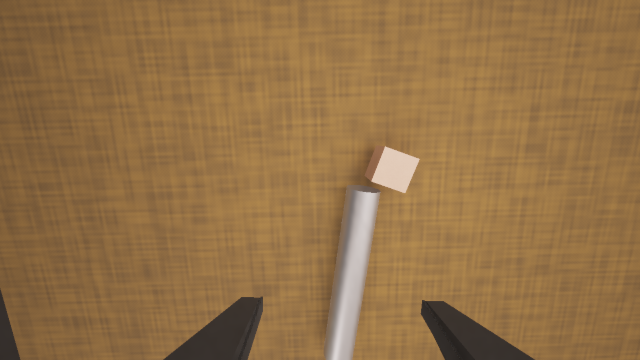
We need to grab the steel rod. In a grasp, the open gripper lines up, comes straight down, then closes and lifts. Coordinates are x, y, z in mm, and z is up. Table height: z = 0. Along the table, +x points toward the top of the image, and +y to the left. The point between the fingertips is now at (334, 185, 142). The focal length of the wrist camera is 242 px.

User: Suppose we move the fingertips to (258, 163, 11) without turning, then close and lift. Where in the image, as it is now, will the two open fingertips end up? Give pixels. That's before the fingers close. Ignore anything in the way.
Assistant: (320, 280) and (379, 281)

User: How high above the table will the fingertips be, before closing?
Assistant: 11 mm

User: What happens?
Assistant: It's held firmly, and lifts cleanly.

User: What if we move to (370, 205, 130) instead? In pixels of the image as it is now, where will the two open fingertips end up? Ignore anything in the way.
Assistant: (211, 193) and (359, 197)

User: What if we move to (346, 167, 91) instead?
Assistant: (315, 220) and (415, 222)
